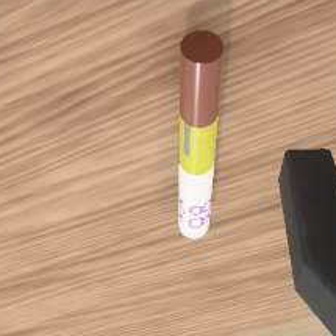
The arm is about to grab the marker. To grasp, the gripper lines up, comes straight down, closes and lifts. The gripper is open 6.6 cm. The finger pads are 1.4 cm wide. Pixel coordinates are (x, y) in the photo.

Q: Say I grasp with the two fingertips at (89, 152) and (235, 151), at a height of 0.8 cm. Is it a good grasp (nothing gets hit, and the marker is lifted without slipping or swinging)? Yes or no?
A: Yes
